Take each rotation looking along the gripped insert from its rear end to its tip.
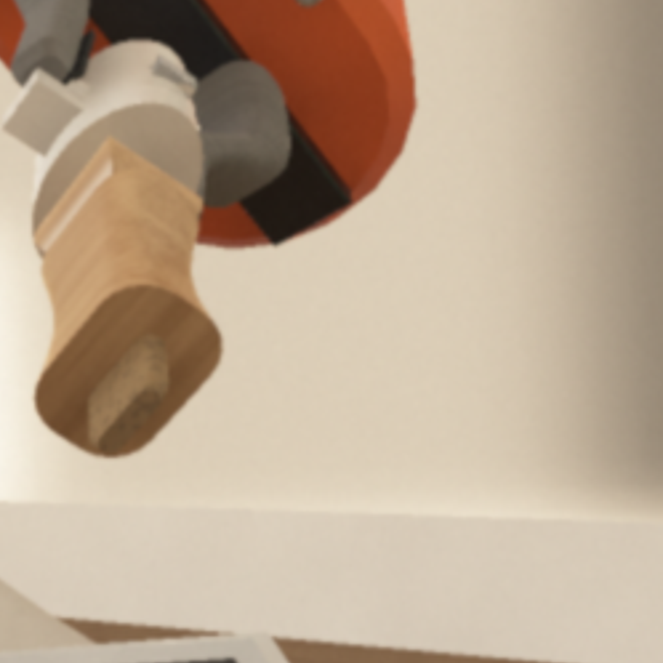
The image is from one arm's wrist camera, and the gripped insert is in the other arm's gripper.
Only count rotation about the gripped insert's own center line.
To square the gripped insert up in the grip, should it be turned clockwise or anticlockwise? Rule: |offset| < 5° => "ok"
Anticlockwise
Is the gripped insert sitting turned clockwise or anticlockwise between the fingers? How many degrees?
16.1° clockwise
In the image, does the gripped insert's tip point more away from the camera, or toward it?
Toward
